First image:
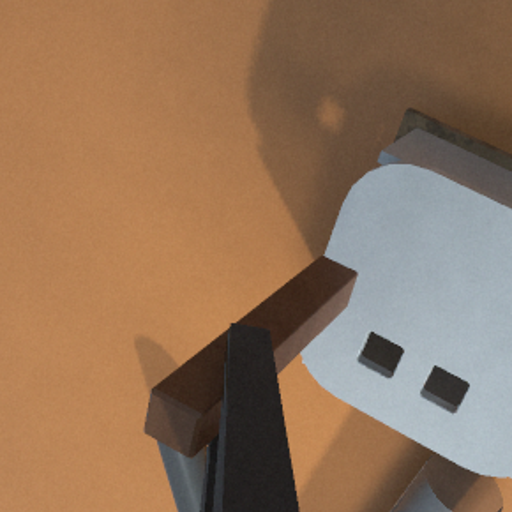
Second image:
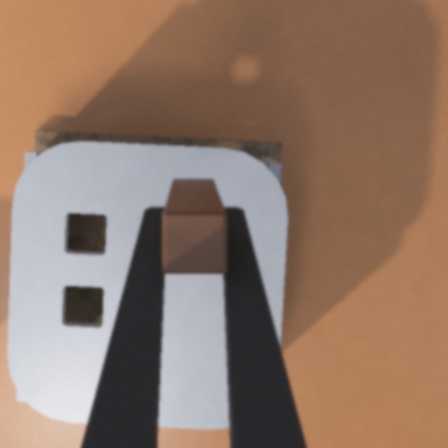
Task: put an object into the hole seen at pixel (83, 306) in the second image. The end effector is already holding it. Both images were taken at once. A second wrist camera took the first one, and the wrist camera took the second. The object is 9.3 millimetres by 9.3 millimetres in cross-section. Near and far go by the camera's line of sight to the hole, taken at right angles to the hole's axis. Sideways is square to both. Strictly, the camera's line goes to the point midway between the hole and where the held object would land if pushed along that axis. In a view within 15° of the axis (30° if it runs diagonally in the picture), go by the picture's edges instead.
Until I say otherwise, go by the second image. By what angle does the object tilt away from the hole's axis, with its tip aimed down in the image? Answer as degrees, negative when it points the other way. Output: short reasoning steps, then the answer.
Tip at [193, 199]
50 mm back along its center line: [194, 231]
If it were straight, that would be at [193, 234]
The difference has a component of 3.5 px up in the image
At about 6.26 px/mm, that's 3.5 / 6.26 = 0.6 mm
Its back end leans asin(0.6 / 50) = 1° that way, so its tip points down in the image
Answer: 1
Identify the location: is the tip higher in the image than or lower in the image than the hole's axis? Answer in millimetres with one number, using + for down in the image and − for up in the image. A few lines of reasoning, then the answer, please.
Tip at [193, 199], hole at [83, 306]
Gap along the axis ≈ 22.2 mm
Pushed straight in, it lands at [193, 188]
Its miss has a component of 117.8 px up in the image
Scale that way ≈ 3.95 px/mm
Offset = 117.8 / 3.95 = 29.8 mm
Answer: -29.8
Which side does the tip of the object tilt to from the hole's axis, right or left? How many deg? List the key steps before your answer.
Tip at [193, 199]
50 mm back along its center line: [194, 231]
If it were straight, that would be at [193, 234]
The difference has a component of 0.7 px right
At about 6.32 px/mm, that's 0.7 / 6.32 = 0.1 mm
Its back end leans asin(0.1 / 50) = 0° that way
Answer: 0°
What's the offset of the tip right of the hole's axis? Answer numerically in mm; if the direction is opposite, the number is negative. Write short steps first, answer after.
Tip at [193, 199], hole at [83, 306]
Gap along the axis ≈ 22.2 mm
Pushed straight in, it lands at [193, 188]
Its miss has a component of 110.6 px right
Scale that way ≈ 3.99 px/mm
Offset = 110.6 / 3.99 = 27.7 mm
Answer: 27.7
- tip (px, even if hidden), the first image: [335, 280]
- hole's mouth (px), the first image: [444, 389]
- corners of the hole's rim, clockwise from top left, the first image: [433, 364], [470, 384], [454, 414], [418, 394]
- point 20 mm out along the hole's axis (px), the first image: [420, 431]
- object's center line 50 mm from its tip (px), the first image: [212, 388]
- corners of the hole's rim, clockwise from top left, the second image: [63, 285], [104, 287], [102, 327], [62, 325]
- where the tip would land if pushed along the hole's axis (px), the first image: [370, 247]
